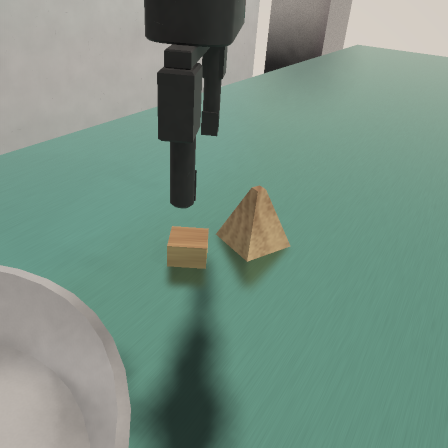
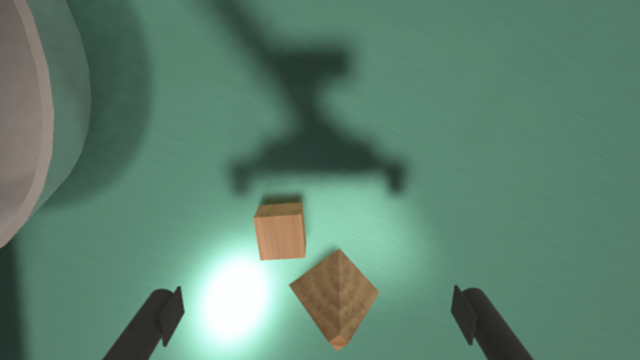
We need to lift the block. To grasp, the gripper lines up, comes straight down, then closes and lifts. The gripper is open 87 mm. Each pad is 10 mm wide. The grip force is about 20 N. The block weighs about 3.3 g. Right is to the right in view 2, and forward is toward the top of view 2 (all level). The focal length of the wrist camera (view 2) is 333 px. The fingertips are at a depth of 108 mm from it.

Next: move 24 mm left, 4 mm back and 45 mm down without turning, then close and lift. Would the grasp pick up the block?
Yes.

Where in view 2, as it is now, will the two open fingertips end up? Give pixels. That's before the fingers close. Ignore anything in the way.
[169, 241] and [361, 241]

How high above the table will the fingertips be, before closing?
6 mm

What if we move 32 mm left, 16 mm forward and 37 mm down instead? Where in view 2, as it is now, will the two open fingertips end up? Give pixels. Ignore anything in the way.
[135, 206] and [345, 206]

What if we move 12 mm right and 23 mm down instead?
[237, 260] and [461, 260]

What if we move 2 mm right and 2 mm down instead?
[190, 295] and [455, 295]

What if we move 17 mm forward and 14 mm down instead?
[193, 231] and [443, 231]

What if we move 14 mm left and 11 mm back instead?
[146, 327] and [407, 326]

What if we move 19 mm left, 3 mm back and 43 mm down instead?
[178, 242] and [373, 242]

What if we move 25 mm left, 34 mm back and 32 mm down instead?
[163, 315] and [358, 314]
